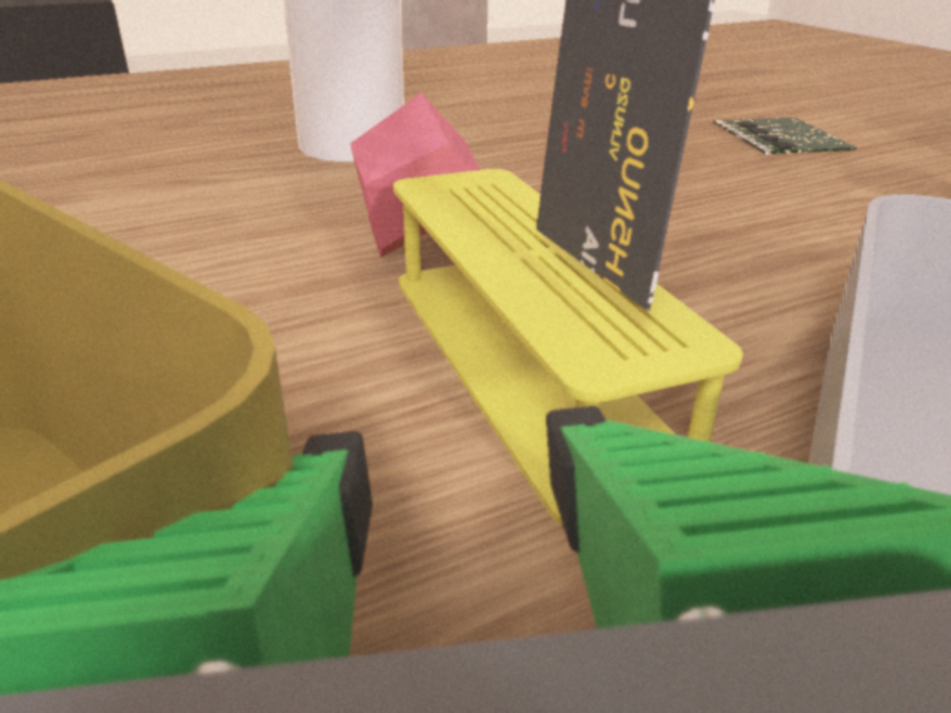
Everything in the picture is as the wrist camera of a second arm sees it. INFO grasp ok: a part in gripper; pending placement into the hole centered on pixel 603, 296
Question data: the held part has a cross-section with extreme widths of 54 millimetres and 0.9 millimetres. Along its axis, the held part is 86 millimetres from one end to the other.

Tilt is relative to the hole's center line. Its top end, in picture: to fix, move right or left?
left

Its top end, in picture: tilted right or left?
right

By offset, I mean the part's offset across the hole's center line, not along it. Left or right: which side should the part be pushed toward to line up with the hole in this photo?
right

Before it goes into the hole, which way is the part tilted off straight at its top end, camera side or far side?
Far side
